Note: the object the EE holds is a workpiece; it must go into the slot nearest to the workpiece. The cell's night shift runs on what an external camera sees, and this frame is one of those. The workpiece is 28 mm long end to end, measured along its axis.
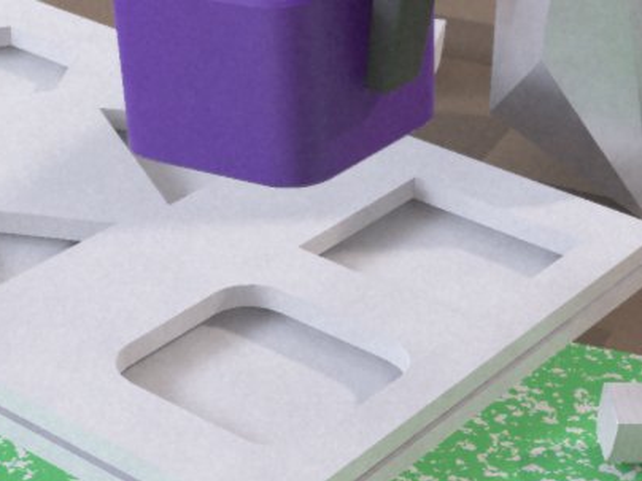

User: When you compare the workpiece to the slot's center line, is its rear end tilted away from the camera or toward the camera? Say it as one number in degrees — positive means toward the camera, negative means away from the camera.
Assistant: -4.9

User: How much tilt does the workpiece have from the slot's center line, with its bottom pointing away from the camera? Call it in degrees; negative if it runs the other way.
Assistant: -4.9

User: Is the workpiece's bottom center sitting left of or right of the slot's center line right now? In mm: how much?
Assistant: right, 0.8 mm

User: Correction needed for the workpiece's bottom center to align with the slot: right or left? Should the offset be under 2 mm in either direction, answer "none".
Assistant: none

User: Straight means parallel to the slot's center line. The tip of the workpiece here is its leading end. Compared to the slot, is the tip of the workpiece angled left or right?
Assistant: Right.

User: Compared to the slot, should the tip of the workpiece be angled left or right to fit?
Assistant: Left.
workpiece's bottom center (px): (281, 133)
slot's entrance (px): (263, 359)
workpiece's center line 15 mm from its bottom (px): (276, 42)
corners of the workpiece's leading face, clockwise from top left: (117, 152), (263, 80), (446, 113), (303, 194)
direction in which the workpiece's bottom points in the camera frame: [0.10, 0.81, 0.58]
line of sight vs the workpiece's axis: 70.2°
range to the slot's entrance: 30.5 cm

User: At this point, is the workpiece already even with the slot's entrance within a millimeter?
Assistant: no
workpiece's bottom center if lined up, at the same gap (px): (277, 134)
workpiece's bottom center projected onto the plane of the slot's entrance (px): (267, 358)
